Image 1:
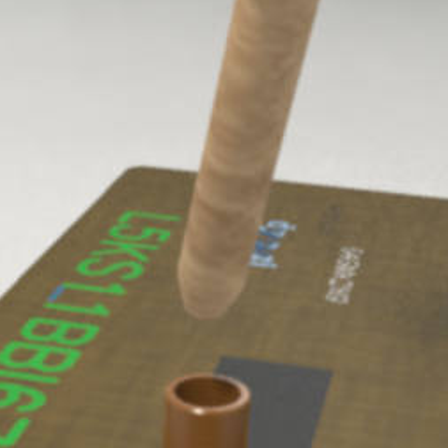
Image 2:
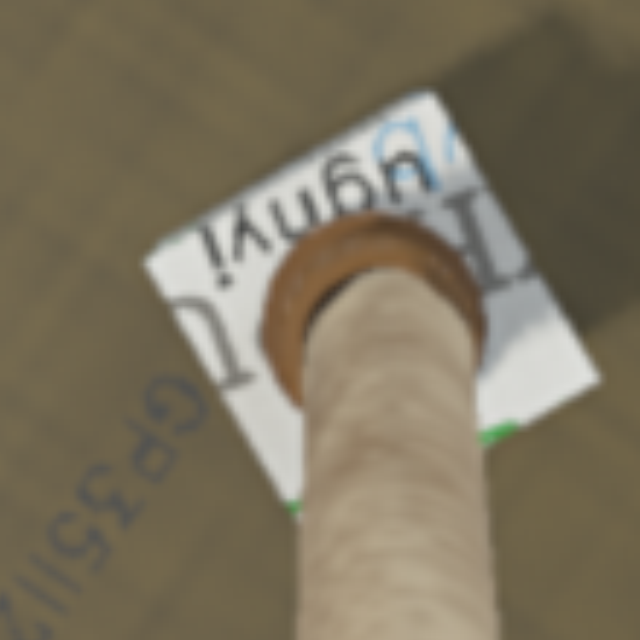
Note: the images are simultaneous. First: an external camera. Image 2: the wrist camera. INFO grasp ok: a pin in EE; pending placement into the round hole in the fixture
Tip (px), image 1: [204, 305]
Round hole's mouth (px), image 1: [207, 391]
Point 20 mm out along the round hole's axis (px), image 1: [212, 298]
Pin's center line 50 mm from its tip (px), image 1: [255, 90]
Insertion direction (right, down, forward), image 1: [-0.04, 0.92, 0.38]
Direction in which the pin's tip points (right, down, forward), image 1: [-0.15, 0.72, 0.67]
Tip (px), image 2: [387, 316]
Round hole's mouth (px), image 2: [380, 347]
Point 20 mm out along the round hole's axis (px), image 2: [387, 368]
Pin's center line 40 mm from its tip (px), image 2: [395, 571]
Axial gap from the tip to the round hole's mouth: 16.9 mm
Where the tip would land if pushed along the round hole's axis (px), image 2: [381, 301]
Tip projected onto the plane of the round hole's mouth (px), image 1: [200, 383]

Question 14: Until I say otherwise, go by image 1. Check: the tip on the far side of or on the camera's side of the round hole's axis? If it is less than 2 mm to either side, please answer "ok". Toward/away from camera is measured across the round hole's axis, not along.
Far side

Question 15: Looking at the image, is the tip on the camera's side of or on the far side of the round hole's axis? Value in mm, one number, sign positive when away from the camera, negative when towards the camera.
3.6

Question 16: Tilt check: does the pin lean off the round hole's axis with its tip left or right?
Left

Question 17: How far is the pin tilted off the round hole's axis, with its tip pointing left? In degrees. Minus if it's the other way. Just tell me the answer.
8

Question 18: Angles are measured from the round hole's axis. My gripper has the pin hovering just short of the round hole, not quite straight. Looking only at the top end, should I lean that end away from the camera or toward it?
Away from the camera.

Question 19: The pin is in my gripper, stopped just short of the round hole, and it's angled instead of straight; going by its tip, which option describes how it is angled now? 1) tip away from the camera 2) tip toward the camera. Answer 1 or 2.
1
